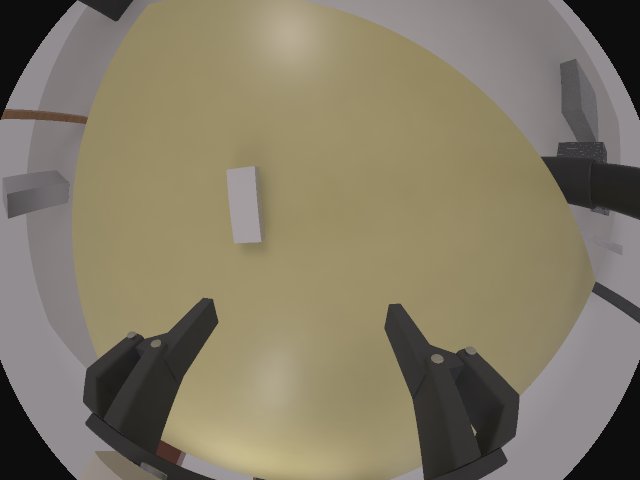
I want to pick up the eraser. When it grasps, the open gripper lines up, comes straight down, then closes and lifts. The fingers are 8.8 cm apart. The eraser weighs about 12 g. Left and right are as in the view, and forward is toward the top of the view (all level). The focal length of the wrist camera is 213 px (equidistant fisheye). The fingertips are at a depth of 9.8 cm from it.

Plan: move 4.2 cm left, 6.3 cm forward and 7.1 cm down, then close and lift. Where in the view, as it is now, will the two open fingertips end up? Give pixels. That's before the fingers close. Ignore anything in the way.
[200, 188] and [308, 184]

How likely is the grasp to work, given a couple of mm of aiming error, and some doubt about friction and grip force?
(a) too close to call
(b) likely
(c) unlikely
b

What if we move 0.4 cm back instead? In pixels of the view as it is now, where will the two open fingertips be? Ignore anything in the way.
[217, 316] and [385, 322]

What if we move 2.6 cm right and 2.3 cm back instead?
[267, 348] and [421, 343]

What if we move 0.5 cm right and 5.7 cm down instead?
[253, 269] and [371, 271]

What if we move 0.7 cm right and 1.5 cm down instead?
[237, 298] and [391, 301]

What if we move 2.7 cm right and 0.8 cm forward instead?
[261, 301] and [435, 299]

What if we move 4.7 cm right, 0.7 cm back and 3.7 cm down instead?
[308, 293] and [431, 290]

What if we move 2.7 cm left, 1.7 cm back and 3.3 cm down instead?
[207, 302] and [329, 310]
